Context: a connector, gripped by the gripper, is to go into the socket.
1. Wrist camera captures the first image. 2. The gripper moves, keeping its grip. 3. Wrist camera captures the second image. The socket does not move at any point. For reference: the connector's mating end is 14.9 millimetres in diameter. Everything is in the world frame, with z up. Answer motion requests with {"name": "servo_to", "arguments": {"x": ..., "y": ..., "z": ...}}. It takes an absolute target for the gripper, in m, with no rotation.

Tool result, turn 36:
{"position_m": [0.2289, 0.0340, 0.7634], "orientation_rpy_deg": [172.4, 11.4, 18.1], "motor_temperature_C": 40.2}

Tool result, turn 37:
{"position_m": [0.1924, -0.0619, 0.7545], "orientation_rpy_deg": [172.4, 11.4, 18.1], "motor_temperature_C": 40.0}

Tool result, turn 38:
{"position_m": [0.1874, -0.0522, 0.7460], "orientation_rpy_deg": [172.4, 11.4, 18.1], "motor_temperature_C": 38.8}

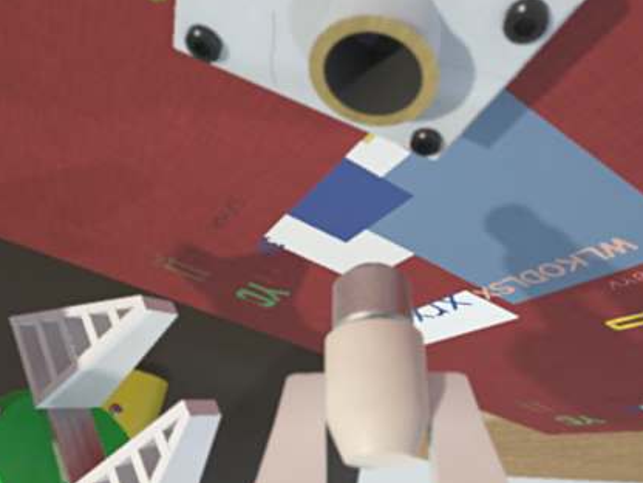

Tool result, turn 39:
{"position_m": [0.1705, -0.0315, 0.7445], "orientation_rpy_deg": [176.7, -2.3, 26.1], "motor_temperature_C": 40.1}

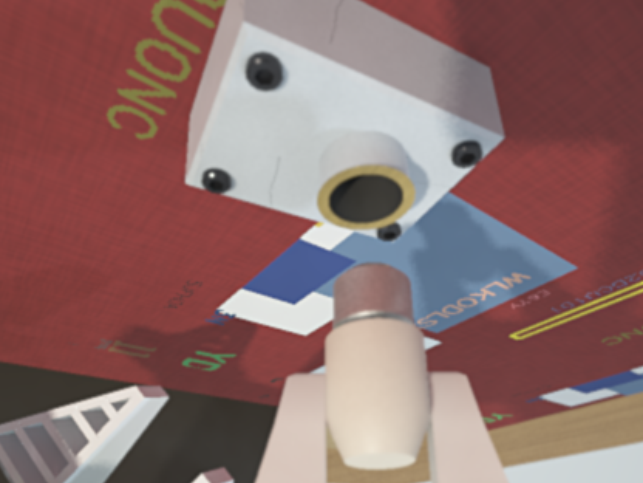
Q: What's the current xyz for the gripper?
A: [0.1705, -0.0315, 0.7445]

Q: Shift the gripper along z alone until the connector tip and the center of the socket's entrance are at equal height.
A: {"name": "servo_to", "arguments": {"x": 0.1705, "y": -0.0315, "z": 0.7272}}
